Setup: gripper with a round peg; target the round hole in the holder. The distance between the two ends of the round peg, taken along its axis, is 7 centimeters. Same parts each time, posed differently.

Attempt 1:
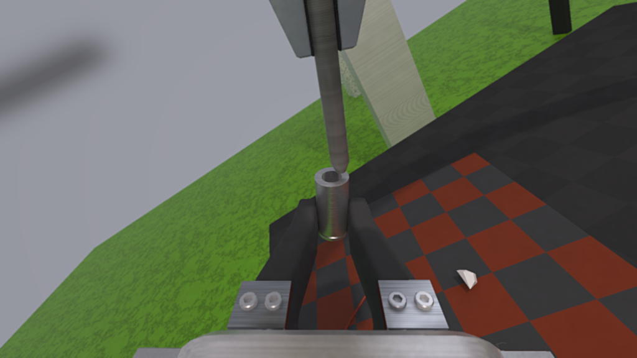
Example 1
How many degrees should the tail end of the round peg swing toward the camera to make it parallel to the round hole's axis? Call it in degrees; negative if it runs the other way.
-1

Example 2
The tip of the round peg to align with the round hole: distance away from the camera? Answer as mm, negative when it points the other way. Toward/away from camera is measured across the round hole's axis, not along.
-0.9

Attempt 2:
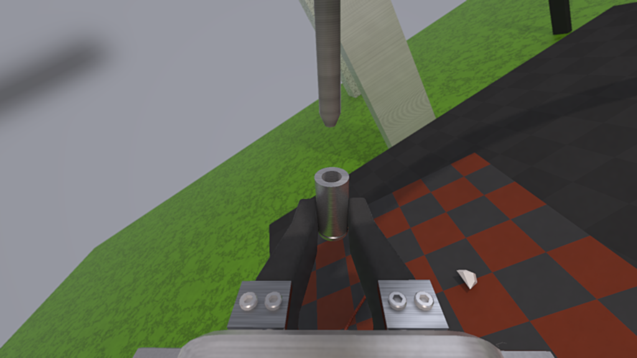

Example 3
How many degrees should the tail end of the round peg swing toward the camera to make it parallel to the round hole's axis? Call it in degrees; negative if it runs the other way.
0

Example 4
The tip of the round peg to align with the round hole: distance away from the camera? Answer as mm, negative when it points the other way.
0.0

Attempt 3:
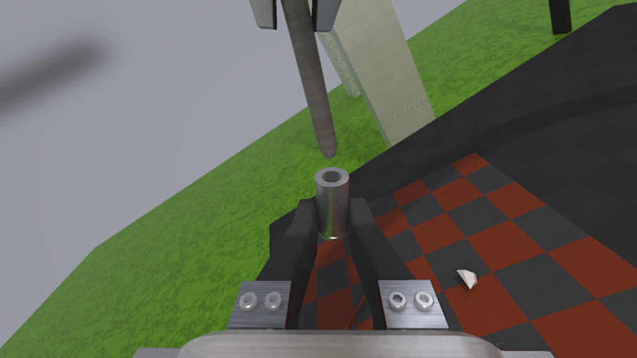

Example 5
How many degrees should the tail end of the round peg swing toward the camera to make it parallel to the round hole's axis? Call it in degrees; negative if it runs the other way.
-1

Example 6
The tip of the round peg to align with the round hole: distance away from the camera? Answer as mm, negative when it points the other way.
-1.9

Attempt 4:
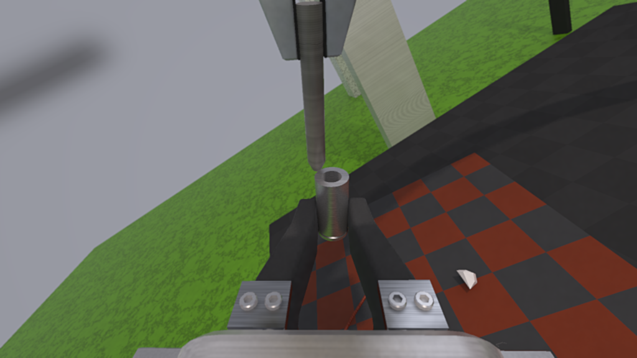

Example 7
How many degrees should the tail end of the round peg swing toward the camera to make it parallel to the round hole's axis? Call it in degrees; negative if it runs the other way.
-5

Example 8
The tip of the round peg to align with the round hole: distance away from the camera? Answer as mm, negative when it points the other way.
-7.1

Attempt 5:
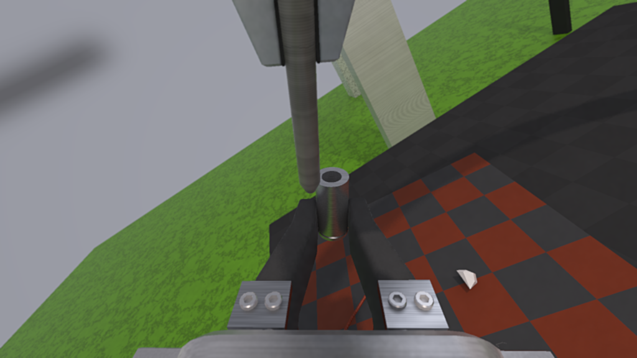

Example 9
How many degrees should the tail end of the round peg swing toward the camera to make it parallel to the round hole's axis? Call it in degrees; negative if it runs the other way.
-9

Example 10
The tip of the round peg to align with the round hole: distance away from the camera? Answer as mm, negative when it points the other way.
15.0

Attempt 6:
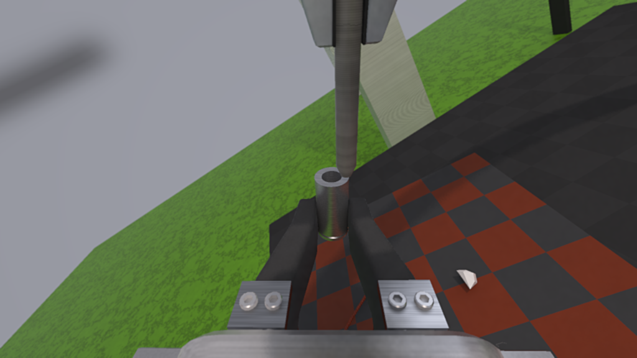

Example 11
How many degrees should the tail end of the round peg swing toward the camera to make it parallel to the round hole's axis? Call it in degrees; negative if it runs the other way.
0

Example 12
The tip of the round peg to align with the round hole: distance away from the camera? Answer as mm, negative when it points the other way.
6.9

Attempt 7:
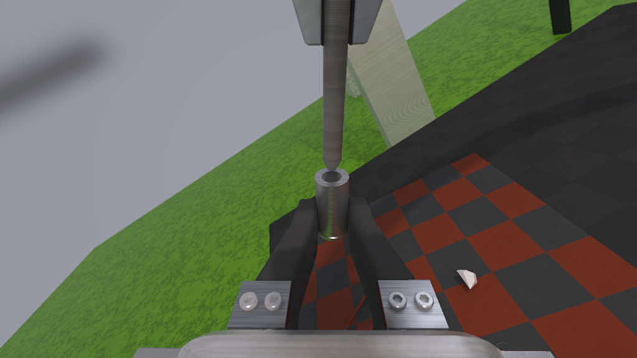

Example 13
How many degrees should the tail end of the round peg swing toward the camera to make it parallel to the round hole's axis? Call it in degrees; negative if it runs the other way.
-1

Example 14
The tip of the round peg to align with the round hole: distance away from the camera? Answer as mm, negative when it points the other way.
0.3

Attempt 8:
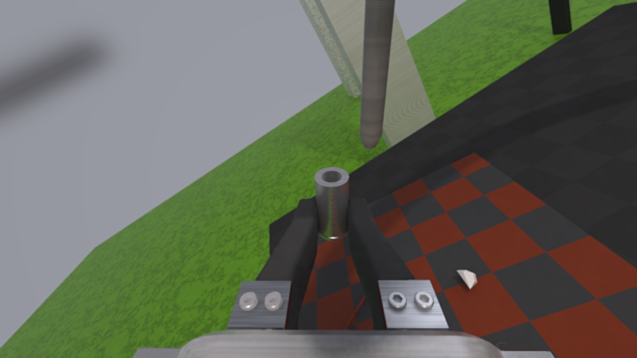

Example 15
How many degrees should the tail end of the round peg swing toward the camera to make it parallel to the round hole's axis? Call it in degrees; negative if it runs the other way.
0

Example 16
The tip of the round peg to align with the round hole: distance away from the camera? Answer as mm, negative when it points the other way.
7.4
